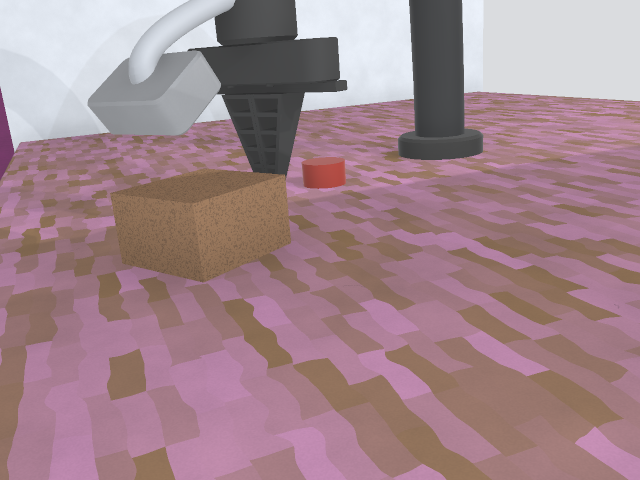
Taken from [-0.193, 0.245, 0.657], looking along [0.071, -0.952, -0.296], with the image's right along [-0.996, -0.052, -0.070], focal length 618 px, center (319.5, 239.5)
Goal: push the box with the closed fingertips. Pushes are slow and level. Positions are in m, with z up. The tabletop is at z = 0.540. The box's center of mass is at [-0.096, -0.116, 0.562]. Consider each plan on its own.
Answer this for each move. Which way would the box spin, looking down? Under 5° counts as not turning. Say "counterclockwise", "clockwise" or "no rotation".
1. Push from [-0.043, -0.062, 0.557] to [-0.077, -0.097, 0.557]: no rotation
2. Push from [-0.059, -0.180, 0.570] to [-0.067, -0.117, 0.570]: counterclockwise
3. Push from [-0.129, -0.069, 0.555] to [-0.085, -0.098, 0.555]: clockwise
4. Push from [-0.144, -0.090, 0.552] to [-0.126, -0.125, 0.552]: counterclockwise
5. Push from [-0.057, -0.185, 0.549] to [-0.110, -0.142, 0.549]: clockwise
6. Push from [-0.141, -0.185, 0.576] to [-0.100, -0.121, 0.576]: no rotation
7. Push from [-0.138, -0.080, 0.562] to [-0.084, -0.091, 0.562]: clockwise
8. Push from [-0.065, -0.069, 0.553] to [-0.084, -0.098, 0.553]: no rotation
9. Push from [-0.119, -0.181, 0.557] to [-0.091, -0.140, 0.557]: counterclockwise
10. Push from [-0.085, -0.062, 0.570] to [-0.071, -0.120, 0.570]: clockwise
